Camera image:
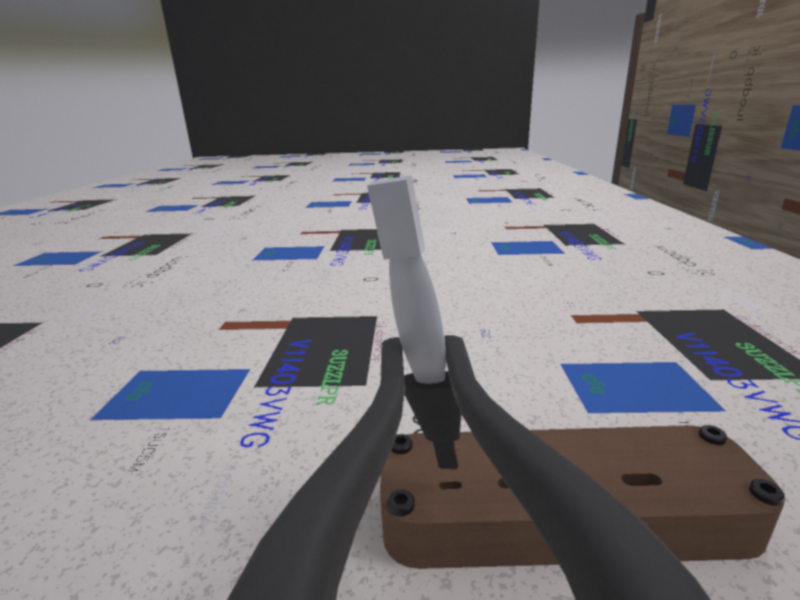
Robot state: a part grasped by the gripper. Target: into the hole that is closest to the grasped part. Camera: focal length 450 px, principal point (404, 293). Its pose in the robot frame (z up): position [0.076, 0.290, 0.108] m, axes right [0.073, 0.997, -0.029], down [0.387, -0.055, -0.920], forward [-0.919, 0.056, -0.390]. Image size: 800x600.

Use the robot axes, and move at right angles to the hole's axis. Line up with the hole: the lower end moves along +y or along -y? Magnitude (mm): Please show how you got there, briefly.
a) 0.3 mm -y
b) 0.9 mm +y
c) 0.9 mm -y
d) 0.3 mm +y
Move right ≈ 0.6 mm, along [0.17, 0.98, 0.00]
Move farther from the camera ≈ 1.6 mm, along [-0.98, 0.17, 0.00]
y: 0.6 × 0.98 + 1.6 × 0.17 = 0.9 mm
Answer: b
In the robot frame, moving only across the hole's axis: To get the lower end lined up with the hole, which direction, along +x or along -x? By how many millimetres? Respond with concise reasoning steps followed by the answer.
Move right ≈ 0.6 mm, along [0.17, 0.98, 0.00]
Move farther from the camera ≈ 1.6 mm, along [-0.98, 0.17, 0.00]
x: 0.6 × 0.17 + 1.6 × -0.98 = -1.5 mm
Answer: 1.5 mm -x
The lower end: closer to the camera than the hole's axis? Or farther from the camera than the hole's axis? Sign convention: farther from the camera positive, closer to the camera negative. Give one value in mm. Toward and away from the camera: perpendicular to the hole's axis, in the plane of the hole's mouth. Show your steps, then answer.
Lower end at (448, 466), hole at (450, 485)
Gap along the axis ≈ 7.7 mm
Pushed straight in, it lands at (448, 489)
Its miss has a component of 4.8 px closer to the camera
Scale that way ≈ 3.03 px/mm
Offset = 4.8 / 3.03 = 1.6 mm
Answer: -1.6
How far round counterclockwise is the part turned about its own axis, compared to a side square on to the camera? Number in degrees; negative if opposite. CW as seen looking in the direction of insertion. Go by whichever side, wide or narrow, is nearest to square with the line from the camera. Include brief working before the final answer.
Across its lower end, its midline runs from (438, 466) to (458, 467)
Square to the camera, that would run from (438, 468) to (458, 464)
So it's rolled about 19° clockwise
Answer: -19
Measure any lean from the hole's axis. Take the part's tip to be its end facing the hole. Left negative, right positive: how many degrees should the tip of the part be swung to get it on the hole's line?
-9°
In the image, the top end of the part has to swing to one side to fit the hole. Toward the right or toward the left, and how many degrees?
Toward the right, 9°
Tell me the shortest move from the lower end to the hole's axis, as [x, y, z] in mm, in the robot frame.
[-1.4, 0.8, 0.0]
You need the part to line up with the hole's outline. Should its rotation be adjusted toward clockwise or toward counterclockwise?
It should be adjusted toward counterclockwise.
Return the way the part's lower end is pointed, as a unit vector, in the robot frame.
[0.01, 0.16, -0.99]
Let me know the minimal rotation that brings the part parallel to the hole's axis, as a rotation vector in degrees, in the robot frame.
[-9, 1, 0]
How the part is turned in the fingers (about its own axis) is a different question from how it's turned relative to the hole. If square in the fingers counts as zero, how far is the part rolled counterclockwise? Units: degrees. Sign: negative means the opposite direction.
-18
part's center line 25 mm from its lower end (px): (431, 384)
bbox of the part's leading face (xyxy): [437, 463, 458, 469]
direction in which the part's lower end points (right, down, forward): [0.19, 0.90, 0.38]
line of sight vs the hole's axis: 44°
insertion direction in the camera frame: [0.03, 0.92, 0.39]
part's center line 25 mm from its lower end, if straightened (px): (449, 382)
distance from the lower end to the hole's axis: 1.7 mm
